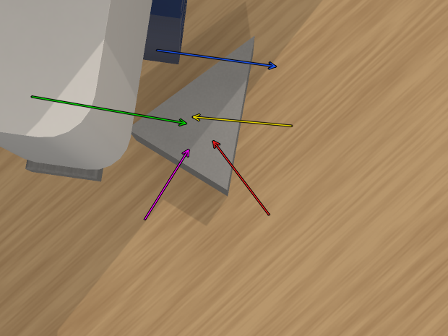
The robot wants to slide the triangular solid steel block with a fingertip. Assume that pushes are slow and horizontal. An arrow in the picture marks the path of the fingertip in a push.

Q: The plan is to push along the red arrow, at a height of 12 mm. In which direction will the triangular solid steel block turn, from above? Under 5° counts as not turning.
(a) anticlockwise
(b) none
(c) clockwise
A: c
